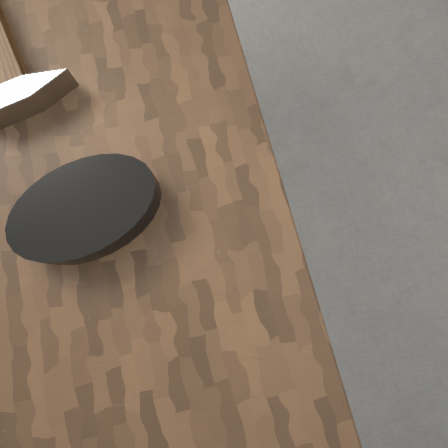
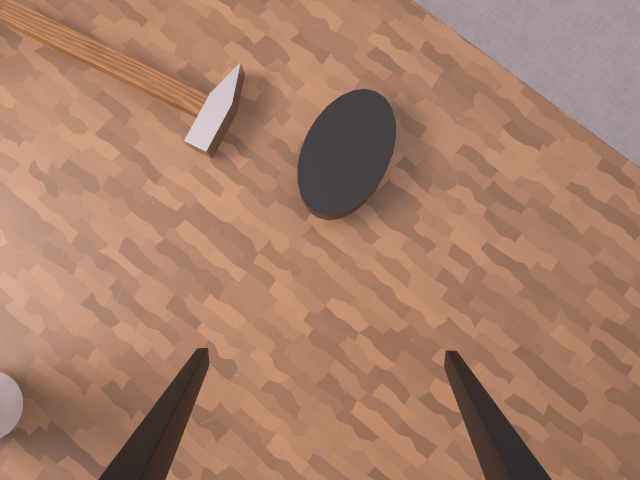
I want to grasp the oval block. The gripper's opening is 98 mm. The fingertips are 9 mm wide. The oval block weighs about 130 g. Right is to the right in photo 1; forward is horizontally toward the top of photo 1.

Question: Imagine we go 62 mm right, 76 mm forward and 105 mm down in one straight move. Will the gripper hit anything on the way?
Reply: No
